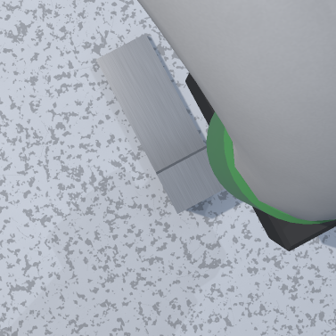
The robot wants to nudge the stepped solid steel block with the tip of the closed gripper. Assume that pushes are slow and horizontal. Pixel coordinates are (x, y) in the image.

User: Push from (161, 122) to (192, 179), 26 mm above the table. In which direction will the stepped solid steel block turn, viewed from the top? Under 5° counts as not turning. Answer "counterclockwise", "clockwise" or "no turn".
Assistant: no turn
